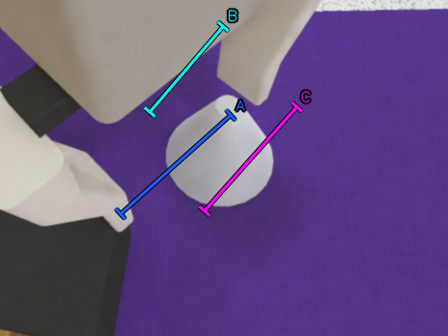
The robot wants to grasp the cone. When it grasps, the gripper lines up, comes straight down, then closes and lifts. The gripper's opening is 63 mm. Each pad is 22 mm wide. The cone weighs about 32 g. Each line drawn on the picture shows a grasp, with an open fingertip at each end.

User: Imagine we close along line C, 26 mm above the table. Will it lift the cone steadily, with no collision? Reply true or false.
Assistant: false
